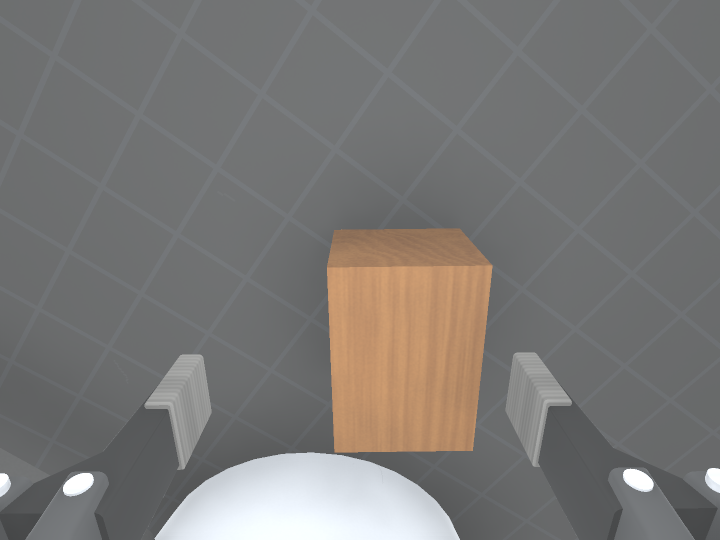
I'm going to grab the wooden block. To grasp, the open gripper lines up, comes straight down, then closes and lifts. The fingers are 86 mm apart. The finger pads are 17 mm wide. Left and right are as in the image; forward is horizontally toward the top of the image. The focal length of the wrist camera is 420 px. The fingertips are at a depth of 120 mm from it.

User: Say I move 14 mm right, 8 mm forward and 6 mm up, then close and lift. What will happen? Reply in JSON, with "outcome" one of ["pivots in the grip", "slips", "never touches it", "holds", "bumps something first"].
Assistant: {"outcome": "never touches it"}

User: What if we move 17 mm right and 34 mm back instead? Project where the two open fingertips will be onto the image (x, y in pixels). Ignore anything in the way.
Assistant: (277, 476) and (550, 474)

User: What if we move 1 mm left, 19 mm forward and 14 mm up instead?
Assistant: (176, 352) and (534, 350)

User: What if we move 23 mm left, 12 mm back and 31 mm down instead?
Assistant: (177, 361) and (413, 359)

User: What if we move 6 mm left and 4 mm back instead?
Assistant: (189, 396) and (486, 394)

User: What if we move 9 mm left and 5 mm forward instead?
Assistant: (173, 369) and (479, 367)
